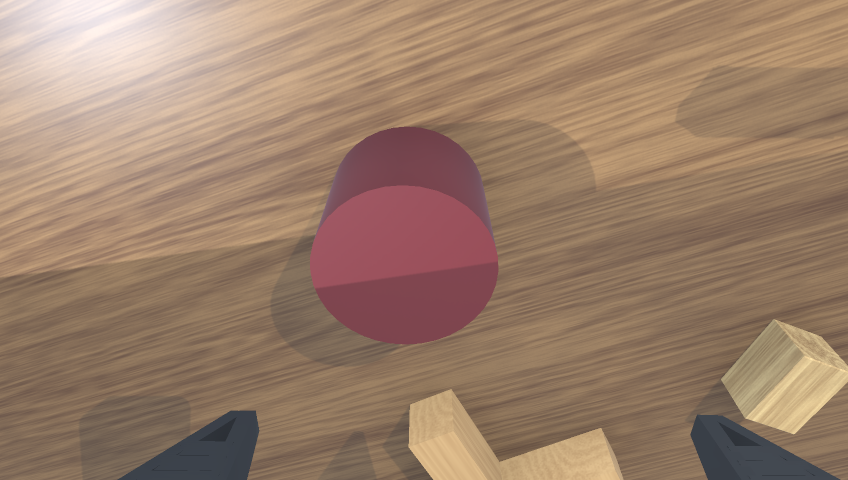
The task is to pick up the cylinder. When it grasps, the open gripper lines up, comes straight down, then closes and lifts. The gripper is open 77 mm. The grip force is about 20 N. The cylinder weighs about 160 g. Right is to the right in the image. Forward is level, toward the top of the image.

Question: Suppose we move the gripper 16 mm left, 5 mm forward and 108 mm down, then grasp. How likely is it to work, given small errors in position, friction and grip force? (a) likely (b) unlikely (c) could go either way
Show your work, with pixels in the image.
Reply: Open fingertips: (288, 160) and (520, 163)
Their height above the table: 40 mm
Way in: clear.
The fingers overlap it by 16 mm from their tips.
They meet a corner or a slope.
That's too steep for friction to hold.
Answer: b

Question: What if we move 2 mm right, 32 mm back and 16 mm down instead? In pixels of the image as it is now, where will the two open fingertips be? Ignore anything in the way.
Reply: (305, 465) and (643, 468)

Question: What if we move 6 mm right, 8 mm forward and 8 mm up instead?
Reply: (276, 424) and (763, 429)

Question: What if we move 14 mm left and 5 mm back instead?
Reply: (185, 439) and (611, 443)
